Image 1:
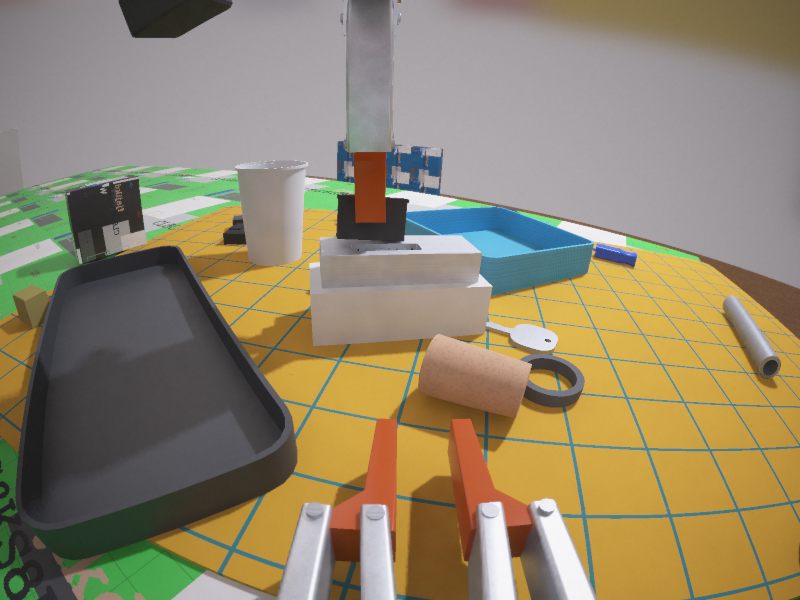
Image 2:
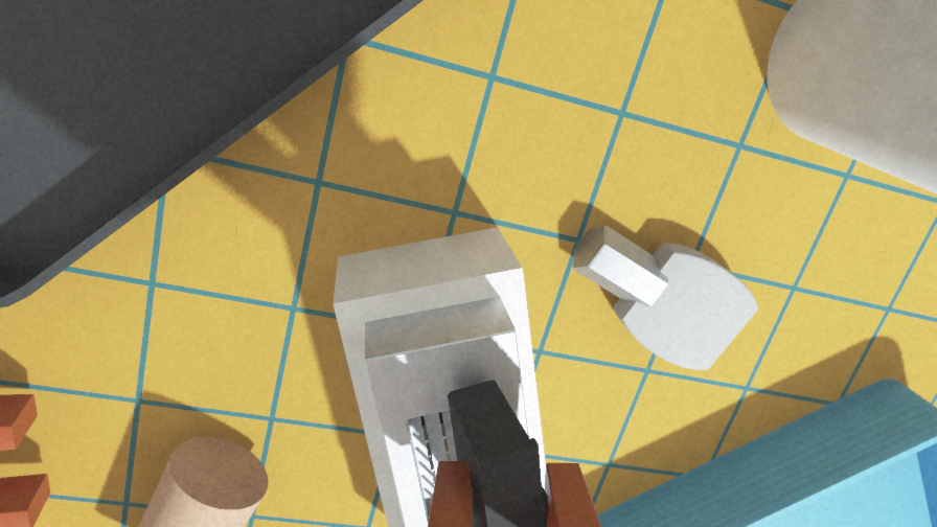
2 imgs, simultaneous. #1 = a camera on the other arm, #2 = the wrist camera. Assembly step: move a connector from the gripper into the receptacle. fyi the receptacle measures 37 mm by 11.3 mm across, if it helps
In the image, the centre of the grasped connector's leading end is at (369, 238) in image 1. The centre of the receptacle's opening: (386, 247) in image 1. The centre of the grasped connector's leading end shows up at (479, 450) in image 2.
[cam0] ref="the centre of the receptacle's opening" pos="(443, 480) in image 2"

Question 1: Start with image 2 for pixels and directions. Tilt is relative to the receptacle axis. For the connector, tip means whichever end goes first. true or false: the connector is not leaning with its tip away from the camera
true
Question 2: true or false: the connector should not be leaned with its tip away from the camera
false
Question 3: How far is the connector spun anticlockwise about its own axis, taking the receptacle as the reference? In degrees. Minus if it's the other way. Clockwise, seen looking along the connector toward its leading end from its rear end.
-1
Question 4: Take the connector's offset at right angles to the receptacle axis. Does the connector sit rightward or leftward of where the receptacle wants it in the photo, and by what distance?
Rightward, 9.4 mm
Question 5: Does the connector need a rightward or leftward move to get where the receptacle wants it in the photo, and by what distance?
Leftward, 9.4 mm
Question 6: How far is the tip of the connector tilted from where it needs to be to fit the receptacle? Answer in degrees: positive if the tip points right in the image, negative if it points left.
-8°
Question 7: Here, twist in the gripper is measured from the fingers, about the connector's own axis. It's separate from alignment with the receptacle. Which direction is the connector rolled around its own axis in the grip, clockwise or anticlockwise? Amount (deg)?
Anticlockwise, 7 degrees
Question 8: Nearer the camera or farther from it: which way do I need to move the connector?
Farther from it.
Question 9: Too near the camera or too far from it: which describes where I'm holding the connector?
Too near the camera.
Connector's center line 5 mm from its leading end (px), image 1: (370, 229)
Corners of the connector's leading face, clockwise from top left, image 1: (335, 236), (400, 238), (404, 241), (337, 239)
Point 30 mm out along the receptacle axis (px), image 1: (388, 191)
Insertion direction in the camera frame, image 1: [-0.05, 0.90, 0.43]
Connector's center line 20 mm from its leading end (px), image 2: (511, 516)
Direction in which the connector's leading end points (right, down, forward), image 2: [-0.29, -0.39, 0.87]
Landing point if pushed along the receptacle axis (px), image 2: (478, 445)
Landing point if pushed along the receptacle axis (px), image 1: (369, 242)
